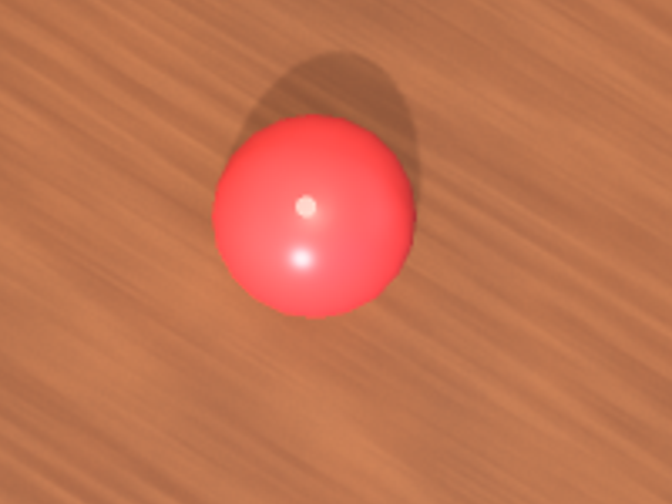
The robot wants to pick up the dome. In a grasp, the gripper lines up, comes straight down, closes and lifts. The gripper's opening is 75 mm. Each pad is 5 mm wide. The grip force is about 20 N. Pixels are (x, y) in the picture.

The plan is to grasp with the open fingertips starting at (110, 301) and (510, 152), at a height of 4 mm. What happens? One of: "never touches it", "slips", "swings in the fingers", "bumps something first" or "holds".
holds
